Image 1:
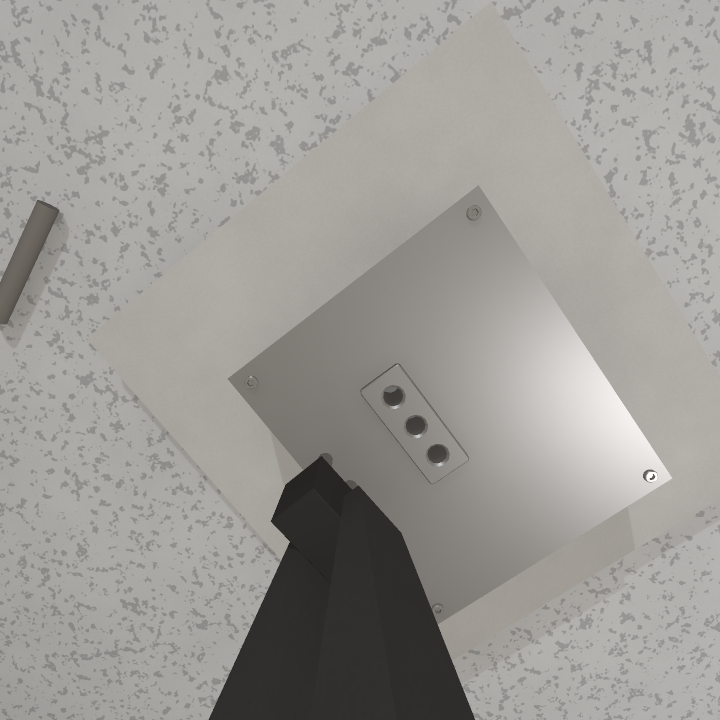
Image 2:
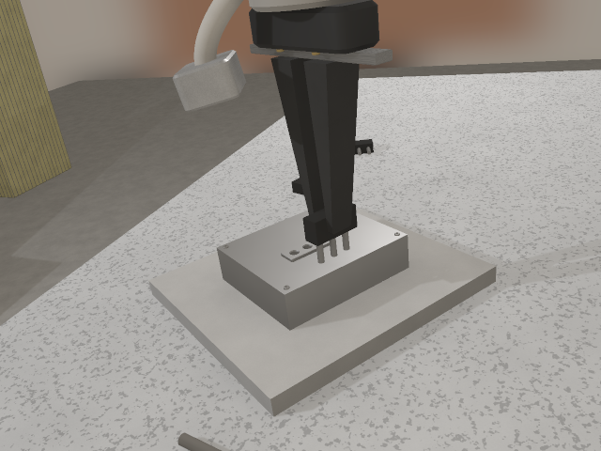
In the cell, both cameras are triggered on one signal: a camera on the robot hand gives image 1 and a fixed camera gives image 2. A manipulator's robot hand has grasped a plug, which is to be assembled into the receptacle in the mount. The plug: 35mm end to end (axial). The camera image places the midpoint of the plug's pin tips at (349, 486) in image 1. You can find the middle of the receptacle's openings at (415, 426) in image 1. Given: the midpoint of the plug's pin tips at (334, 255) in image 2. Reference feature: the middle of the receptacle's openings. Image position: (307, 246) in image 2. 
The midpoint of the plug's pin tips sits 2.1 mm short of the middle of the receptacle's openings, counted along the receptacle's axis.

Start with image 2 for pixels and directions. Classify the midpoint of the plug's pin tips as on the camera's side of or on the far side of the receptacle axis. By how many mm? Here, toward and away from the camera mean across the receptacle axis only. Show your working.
Image 2: leading end at (334, 255), receptacle at (307, 246)
Image 1: leading end at (349, 486), receptacle at (415, 426)
Let g be the gap along the axis, d the offset away from image 2's camera, and s the offset to the right in image 2
s ≈ 18.6 mm
In image 2 it looks -8.5 mm out along the axis: 0.88 g + 0.47 d - 0.01 s = -8.5
In image 1 it looks -26.4 mm across the axis (right is positive): 0.95 d - 0.31 s = -26.4
Solving: g = 2.2 mm, d = -21.7 mm
Answer: camera's side, 21.7 mm
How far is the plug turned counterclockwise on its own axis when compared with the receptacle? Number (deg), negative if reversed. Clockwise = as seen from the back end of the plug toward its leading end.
3
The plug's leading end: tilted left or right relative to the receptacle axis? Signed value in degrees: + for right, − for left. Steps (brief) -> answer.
Leading end at (334, 255)
10 mm back along its center line: (332, 242)
If it were straight, that would be at (332, 242)
The difference has a component of 0.0 px left
At about 1.42 px/mm, that's 0.0 / 1.42 = 0.0 mm
Its back end leans asin(0.0 / 10) = 0° that way
Answer: 0
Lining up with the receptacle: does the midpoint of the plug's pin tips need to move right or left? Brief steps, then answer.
Leading end at (334, 255), receptacle at (307, 246)
Gap along the axis ≈ 2.1 mm
Pushed straight in, it lands at (334, 257)
Its miss has a component of 25.5 px right
Scale that way ≈ 1.37 px/mm
Offset = 25.5 / 1.37 = 18.6 mm
Answer: left
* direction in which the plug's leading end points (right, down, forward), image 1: [0.01, -0.18, 0.98]
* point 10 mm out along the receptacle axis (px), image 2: (305, 234)
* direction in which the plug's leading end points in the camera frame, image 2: [0.12, 0.89, 0.44]
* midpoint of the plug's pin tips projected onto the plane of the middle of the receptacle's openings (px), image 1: (350, 483)
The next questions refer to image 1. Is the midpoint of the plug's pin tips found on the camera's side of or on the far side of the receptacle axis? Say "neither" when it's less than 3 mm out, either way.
far side
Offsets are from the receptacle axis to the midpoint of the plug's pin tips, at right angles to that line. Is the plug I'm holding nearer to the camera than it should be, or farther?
It's farther than it should be.
